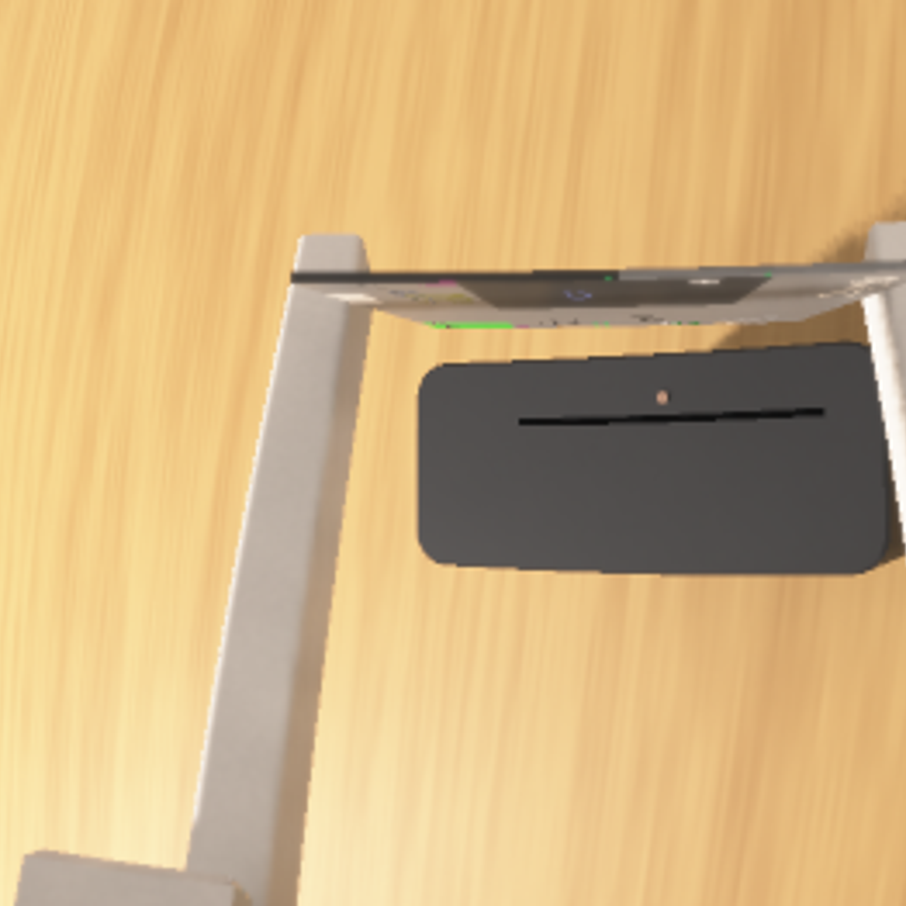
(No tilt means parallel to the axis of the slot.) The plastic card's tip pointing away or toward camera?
away
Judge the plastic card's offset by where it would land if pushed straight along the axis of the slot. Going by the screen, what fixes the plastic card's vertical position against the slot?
Bring it lower
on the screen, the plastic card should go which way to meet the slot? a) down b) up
a
